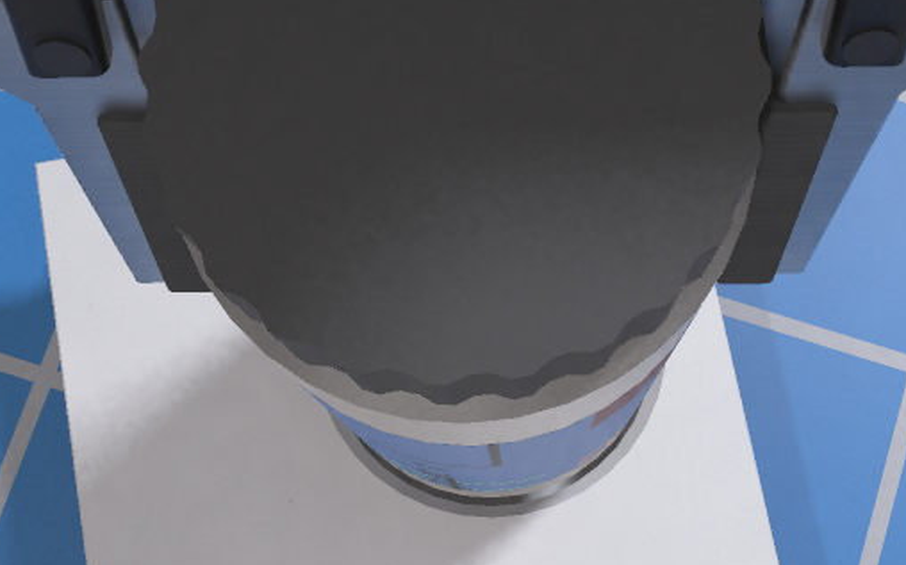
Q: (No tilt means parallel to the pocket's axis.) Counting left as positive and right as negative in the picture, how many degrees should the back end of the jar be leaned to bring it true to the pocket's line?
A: -2°

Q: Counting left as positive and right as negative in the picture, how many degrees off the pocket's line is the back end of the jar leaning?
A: 2°
